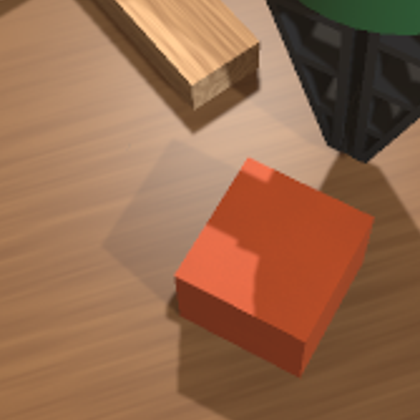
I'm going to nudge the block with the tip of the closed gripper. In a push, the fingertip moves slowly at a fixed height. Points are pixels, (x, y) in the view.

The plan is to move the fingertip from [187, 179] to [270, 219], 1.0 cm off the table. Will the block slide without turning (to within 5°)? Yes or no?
No
